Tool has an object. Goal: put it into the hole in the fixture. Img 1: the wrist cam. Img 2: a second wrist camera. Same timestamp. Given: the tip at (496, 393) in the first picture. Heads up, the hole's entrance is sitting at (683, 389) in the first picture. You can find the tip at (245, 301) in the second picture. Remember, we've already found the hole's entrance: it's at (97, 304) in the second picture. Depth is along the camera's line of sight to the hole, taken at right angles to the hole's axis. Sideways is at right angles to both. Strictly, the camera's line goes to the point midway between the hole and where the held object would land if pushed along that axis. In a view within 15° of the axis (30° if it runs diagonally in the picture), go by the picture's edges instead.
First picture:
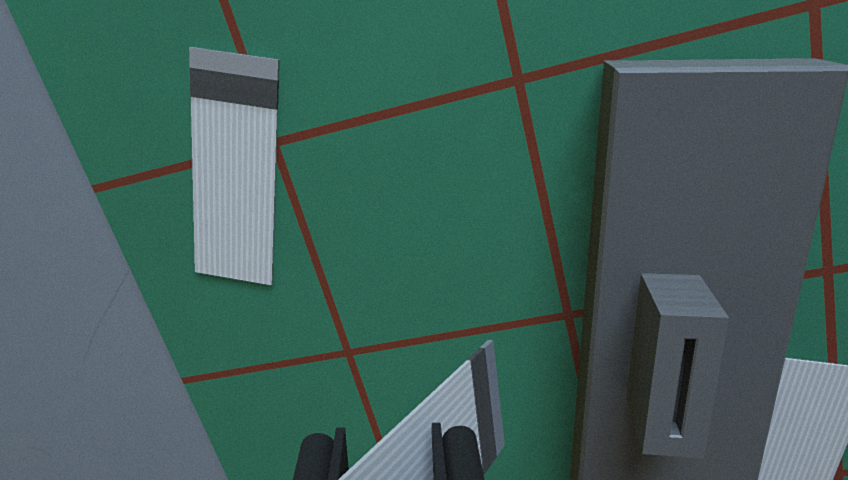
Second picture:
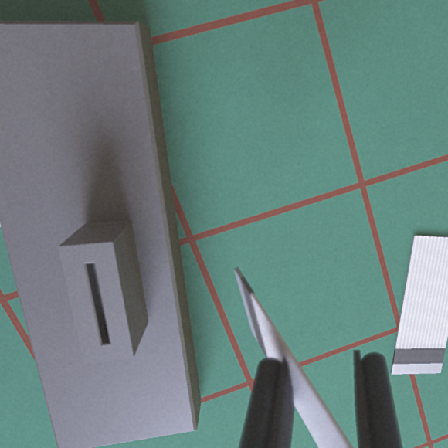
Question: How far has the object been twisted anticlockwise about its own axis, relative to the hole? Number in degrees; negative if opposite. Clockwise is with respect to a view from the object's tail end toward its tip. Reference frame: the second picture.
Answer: 9
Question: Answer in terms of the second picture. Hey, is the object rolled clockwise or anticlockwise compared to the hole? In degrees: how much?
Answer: Anticlockwise, 9°
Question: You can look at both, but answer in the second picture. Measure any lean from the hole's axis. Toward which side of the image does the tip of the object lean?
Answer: Left
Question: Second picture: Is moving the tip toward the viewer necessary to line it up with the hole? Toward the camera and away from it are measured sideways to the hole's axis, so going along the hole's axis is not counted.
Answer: No
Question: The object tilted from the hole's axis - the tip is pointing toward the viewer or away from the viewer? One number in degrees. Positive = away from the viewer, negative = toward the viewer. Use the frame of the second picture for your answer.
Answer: -2
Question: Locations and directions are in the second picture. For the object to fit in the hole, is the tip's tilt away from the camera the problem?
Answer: No
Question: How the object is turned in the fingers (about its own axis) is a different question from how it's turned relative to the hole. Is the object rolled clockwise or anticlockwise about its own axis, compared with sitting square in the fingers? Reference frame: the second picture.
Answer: Anticlockwise
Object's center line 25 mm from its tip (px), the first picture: (434, 466)
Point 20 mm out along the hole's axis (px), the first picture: (720, 474)
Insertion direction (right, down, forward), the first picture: [0.13, -0.37, 0.92]
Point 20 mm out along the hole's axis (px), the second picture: (62, 357)
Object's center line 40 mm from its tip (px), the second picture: (330, 442)
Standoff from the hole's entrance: 5.0 mm
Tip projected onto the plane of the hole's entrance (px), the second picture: (245, 291)
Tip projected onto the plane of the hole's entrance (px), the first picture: (496, 376)
